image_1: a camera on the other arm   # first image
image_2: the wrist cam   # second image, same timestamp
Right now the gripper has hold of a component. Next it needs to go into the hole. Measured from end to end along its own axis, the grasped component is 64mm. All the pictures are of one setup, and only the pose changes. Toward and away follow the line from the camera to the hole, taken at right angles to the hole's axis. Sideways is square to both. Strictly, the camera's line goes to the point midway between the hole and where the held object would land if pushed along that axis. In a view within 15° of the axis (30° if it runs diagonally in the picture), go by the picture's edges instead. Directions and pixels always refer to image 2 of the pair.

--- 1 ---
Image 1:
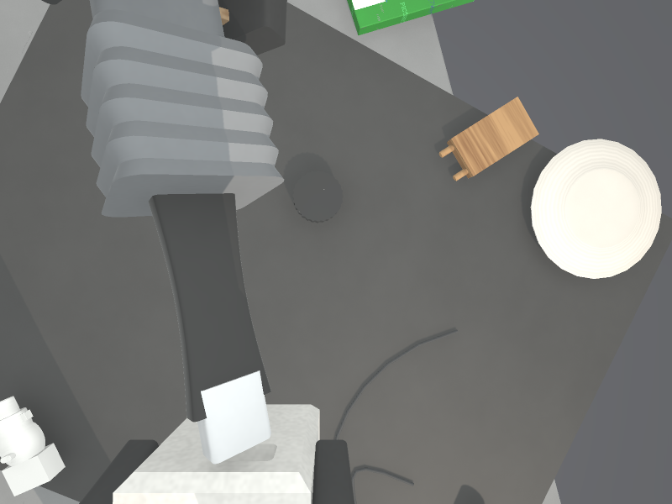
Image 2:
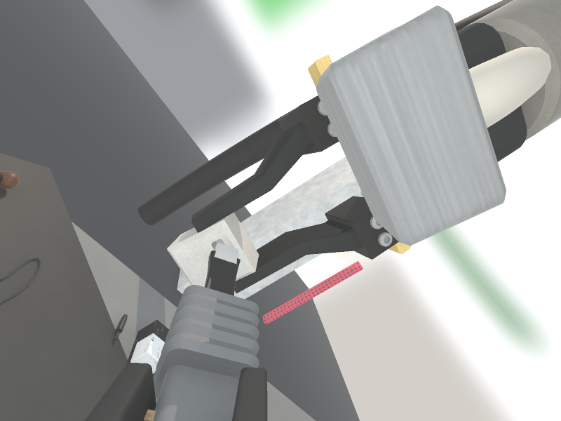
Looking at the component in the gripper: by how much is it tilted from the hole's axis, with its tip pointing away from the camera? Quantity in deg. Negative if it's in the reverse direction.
-6.6

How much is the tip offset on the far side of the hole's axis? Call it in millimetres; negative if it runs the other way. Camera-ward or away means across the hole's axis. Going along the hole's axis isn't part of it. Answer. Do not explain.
-2
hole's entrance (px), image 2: [221, 250]

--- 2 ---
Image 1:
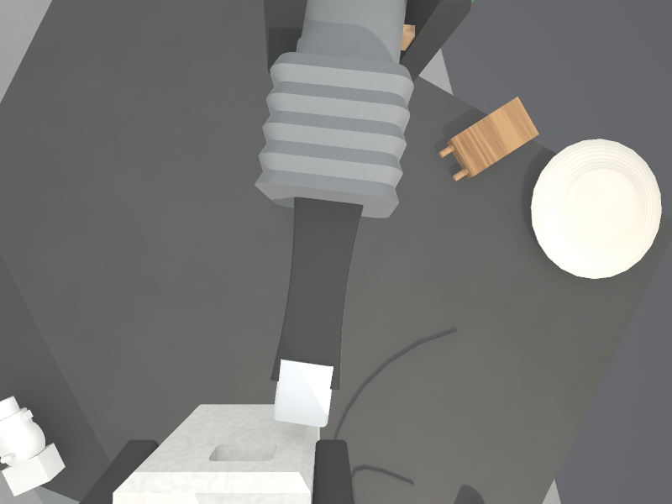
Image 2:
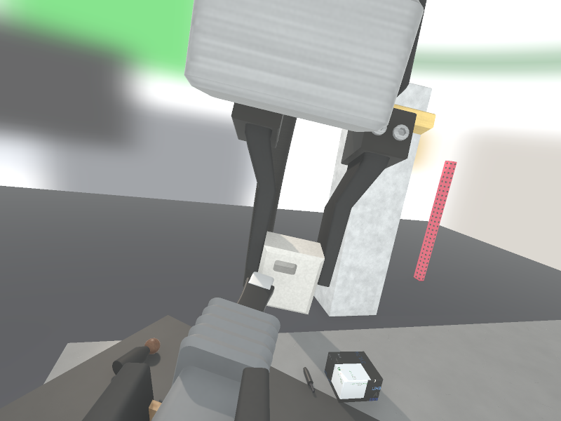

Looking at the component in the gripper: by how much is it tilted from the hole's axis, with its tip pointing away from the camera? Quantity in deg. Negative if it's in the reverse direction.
1.2

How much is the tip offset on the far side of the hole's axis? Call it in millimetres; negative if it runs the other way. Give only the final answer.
4
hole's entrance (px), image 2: [285, 267]

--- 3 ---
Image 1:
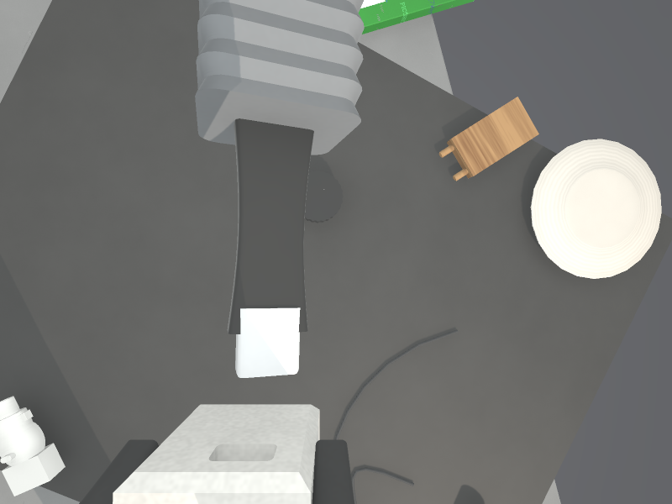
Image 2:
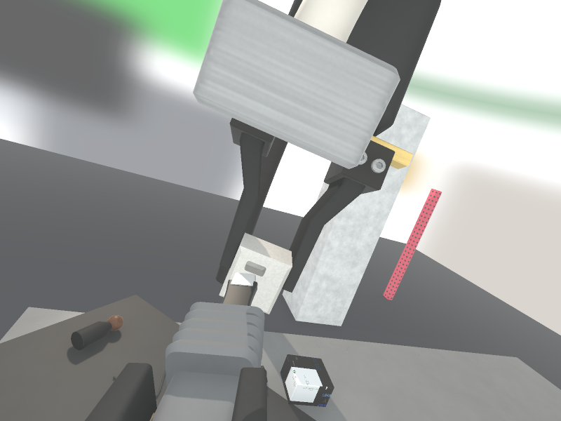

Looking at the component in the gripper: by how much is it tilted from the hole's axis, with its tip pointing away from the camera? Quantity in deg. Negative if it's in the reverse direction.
1.3

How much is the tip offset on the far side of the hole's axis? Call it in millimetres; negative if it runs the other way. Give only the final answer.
-1
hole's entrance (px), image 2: [255, 268]

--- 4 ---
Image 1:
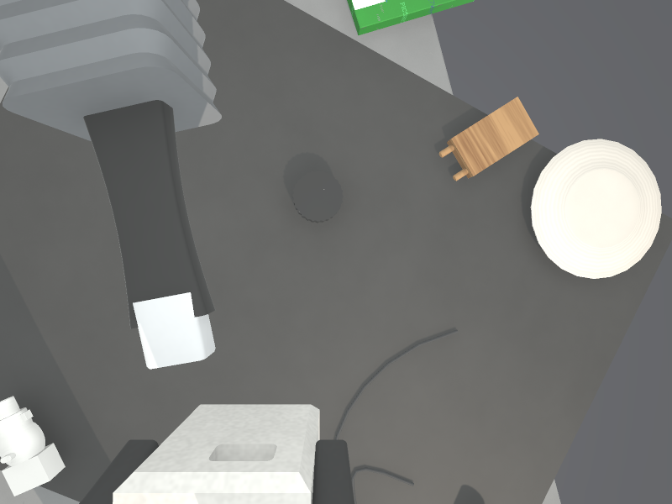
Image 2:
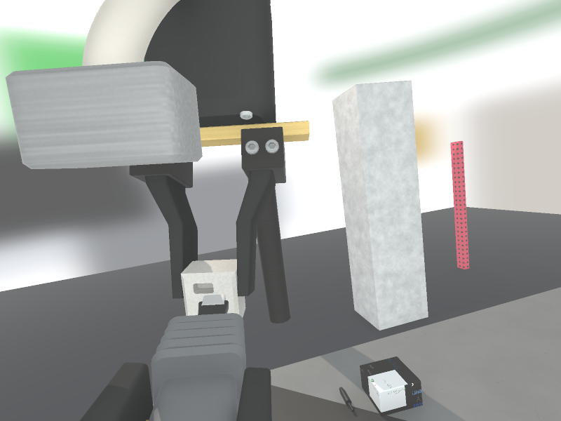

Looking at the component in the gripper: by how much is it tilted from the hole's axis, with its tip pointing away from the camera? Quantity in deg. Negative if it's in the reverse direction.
9.6

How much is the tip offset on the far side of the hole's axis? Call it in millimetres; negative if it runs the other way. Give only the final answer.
-5
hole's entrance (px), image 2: [203, 288]

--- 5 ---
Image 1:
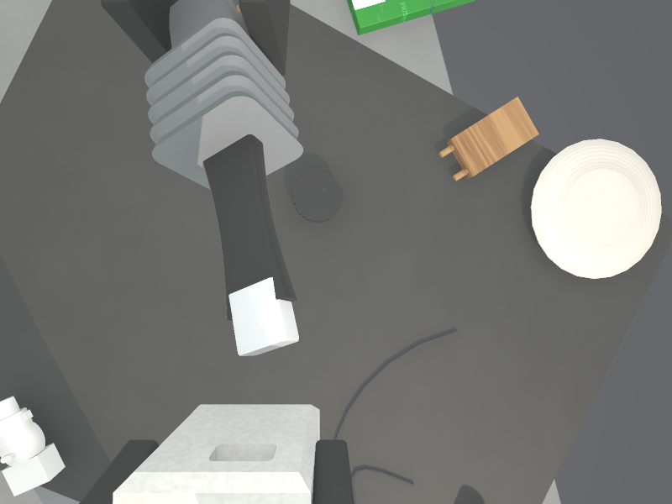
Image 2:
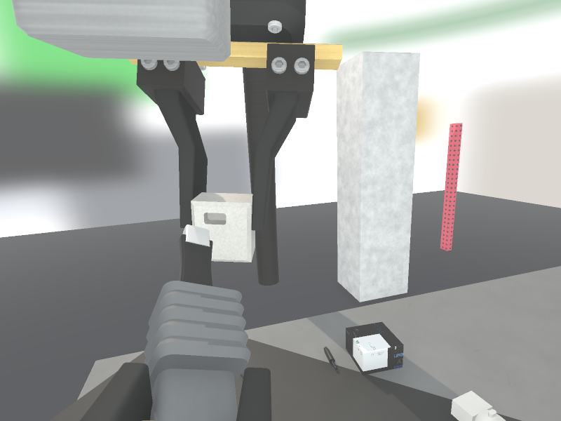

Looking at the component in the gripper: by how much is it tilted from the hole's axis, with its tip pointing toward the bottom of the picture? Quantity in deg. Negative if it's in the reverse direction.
-18.3

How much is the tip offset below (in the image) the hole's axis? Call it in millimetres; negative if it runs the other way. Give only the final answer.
0
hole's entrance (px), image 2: [215, 218]
